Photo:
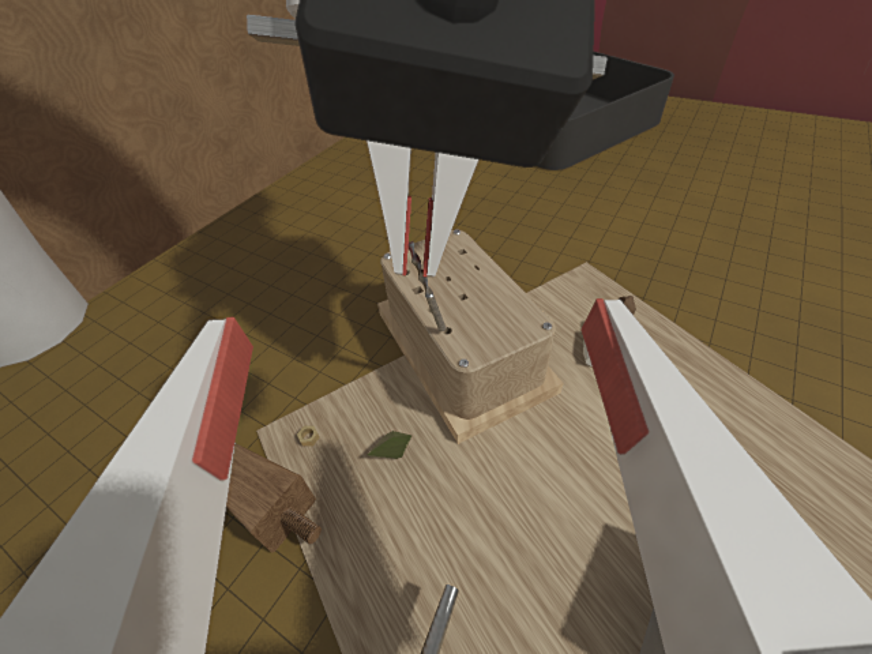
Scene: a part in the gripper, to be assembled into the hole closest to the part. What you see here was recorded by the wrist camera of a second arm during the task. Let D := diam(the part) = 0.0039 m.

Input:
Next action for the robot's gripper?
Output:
Swing the part's rear end 12 degrees to the right, pivoting on its lower end. Shift the part 2 mm to the right and 2 mm further from the camera. Then push it straight in.
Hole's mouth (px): (447, 330)
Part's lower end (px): (442, 329)
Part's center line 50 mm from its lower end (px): (410, 247)
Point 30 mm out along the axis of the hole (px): (444, 285)
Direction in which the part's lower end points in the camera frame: [0.27, 0.67, 0.69]
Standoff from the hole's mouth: 3 mm
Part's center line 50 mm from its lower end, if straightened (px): (436, 245)
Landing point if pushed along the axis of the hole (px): (442, 333)
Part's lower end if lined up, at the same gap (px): (446, 326)
